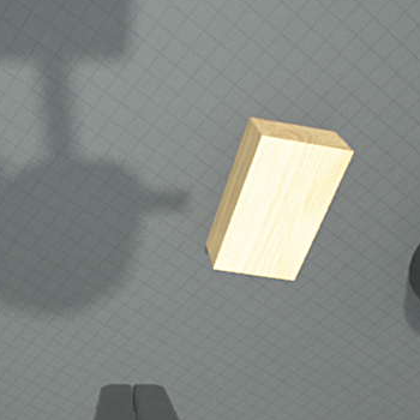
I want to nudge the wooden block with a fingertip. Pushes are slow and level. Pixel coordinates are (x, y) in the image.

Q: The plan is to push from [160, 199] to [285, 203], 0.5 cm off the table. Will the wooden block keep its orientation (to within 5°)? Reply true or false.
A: false
